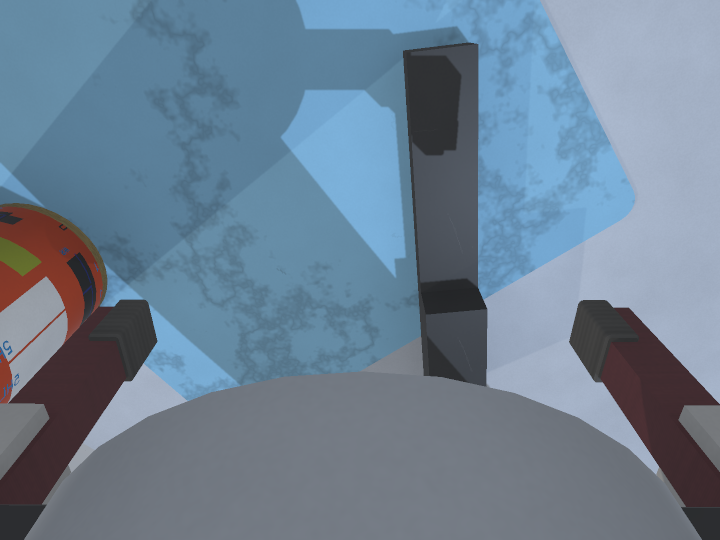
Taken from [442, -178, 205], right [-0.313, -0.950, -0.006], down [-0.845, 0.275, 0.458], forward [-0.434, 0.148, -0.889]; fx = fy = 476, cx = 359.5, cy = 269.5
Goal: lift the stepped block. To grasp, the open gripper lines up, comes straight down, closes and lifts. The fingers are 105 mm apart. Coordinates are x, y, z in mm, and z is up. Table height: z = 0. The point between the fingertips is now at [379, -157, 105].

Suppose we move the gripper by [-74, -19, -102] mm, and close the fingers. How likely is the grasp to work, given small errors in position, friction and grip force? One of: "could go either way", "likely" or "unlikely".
likely
